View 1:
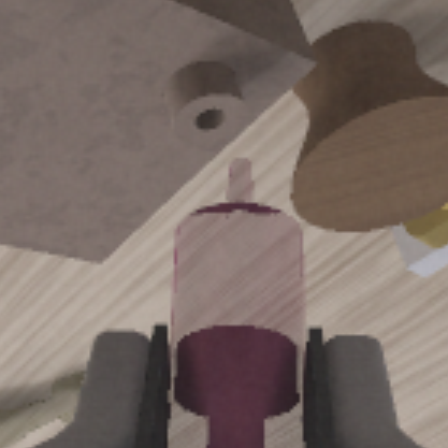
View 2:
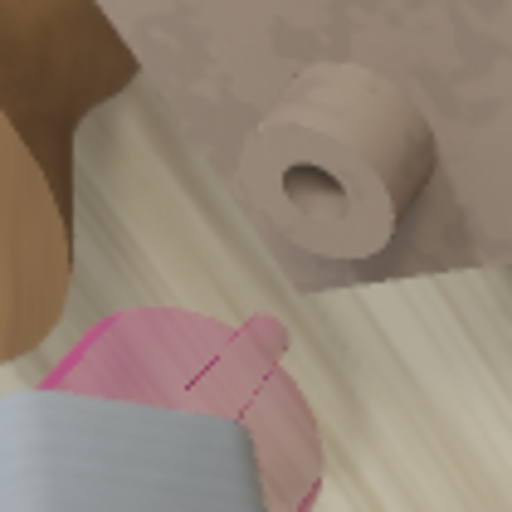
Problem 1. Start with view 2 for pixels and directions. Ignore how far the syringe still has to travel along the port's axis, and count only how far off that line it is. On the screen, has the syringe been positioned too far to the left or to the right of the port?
It has been positioned too far to the right.
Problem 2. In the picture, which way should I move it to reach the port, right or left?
left
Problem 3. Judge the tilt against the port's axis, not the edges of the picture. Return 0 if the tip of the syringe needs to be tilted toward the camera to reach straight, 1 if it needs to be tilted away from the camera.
0
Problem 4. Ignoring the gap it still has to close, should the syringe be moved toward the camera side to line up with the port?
Yes
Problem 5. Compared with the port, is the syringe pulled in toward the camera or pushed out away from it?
Pushed out
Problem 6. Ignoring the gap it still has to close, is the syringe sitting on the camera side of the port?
No
